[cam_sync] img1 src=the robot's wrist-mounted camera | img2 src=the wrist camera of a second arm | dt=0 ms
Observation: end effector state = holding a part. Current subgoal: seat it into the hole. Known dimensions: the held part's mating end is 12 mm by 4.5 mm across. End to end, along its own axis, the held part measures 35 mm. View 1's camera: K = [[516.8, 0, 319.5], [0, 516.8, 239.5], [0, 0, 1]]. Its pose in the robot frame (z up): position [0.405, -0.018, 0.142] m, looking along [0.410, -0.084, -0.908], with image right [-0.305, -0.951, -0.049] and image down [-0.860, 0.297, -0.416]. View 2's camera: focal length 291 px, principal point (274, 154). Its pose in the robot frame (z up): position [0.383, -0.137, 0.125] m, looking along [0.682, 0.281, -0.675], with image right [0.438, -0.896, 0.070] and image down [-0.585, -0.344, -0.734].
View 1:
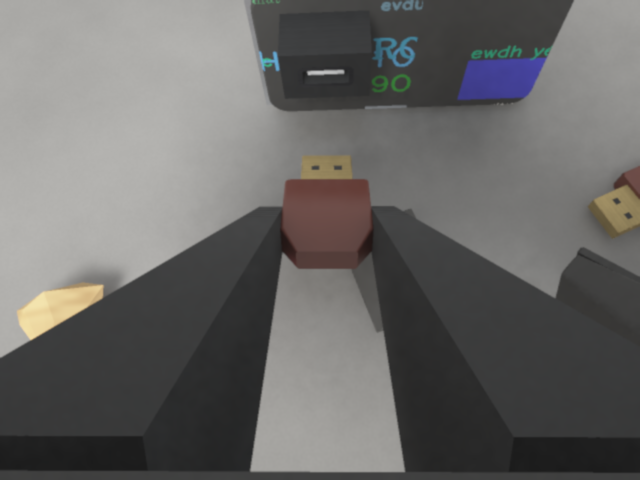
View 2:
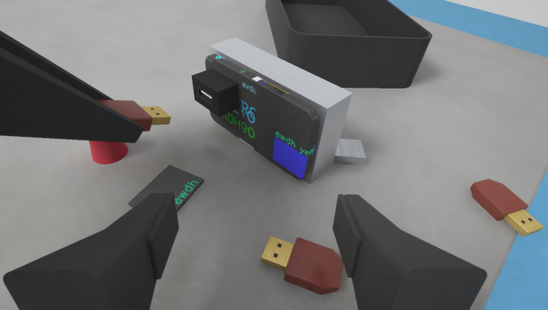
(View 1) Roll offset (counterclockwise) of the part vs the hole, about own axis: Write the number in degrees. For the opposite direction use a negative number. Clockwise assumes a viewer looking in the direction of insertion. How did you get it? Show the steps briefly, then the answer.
Across its tip, its midline runs from (302, 162) to (350, 162)
Matched to the hole, that would run from (302, 163) to (350, 161)
So it's rolled about 2° clockwise
Answer: -2
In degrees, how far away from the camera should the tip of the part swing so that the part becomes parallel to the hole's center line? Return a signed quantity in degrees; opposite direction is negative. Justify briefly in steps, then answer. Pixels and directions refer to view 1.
If it were straight, the part would be seen about 57° from end-on
It's seen about 33° from end-on
Its tail end leans 57 - 33 = 24° towards the camera, so its tip points away from the camera
Answer: -24
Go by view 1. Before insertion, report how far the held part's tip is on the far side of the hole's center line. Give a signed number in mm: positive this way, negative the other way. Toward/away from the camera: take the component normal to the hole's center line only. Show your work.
View 1: tip at (326, 162), hole at (325, 77)
View 2: tip at (164, 115), hole at (205, 96)
Let g be the gap along the axis, d the offset away from view 1's camera, and s the offset to the right in view 1
s ≈ 0.0 mm
In view 1 it looks 20.2 mm out along the axis: 0.74 g + 0.67 d = 20.2
In view 2 it looks 0.8 mm across the axis (down is positive): 0.79 d + 0.62 s = 0.8
Solving: g = 26.4 mm, d = 1.0 mm
Answer: 1.0
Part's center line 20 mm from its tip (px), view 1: (326, 212)
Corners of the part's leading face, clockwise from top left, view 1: (302, 155), (351, 154), (350, 170), (302, 170)
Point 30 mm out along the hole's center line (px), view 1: (326, 173)
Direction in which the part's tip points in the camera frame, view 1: [0.01, -0.66, 0.75]
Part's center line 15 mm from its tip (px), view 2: (136, 115)
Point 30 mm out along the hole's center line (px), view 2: (157, 116)
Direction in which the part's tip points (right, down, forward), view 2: [0.59, -0.12, 0.80]
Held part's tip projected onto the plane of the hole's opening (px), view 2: (205, 97)
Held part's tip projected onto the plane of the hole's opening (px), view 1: (325, 79)
